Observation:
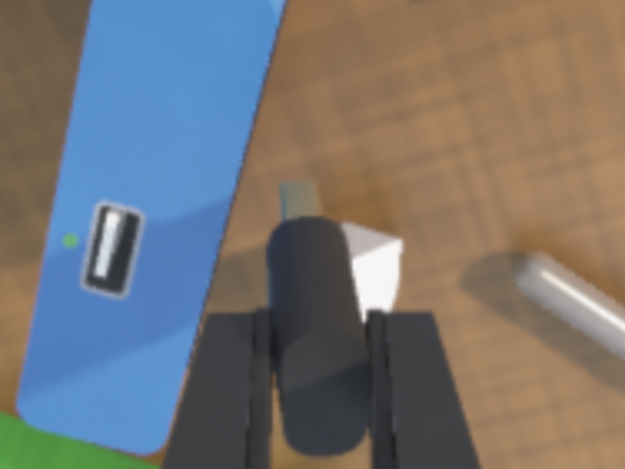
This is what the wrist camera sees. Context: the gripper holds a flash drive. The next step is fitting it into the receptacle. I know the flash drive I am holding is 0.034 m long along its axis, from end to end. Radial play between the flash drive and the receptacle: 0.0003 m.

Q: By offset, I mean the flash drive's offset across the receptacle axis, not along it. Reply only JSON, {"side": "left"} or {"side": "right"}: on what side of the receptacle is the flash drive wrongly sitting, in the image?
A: {"side": "right"}
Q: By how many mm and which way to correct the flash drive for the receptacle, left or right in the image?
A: 21.4 mm left
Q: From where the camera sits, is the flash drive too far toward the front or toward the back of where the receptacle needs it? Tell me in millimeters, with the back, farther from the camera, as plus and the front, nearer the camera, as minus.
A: -12.5 mm
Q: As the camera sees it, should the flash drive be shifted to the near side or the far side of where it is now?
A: the far side
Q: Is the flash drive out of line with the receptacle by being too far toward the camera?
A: Yes
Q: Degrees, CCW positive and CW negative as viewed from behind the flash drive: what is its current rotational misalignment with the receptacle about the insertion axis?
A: 15°
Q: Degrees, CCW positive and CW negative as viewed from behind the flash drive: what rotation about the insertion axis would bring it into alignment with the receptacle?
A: -15°
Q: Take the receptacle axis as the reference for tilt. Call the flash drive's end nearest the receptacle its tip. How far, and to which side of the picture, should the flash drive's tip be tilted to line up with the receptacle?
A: 11° to the right
